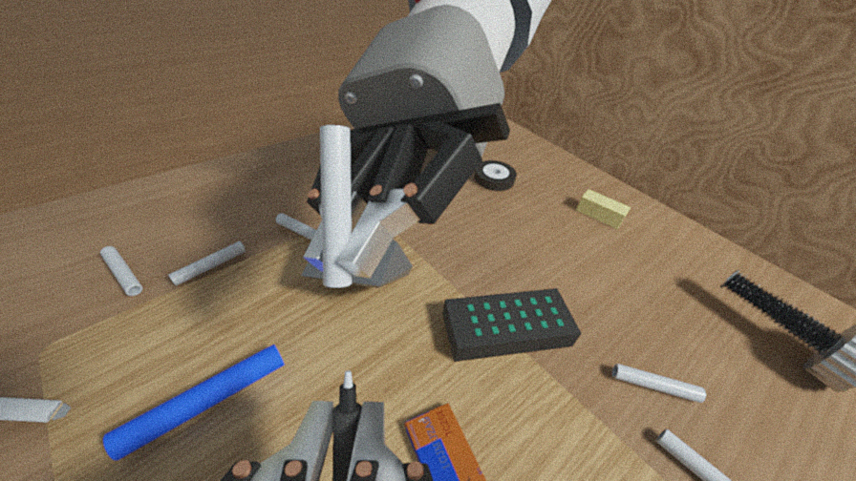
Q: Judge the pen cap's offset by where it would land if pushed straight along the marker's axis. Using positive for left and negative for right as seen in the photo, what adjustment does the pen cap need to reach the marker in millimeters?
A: -3.7 mm
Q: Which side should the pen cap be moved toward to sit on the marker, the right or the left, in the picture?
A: right
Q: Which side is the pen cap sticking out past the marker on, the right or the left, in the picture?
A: left
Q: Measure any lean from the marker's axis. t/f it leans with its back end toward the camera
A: true
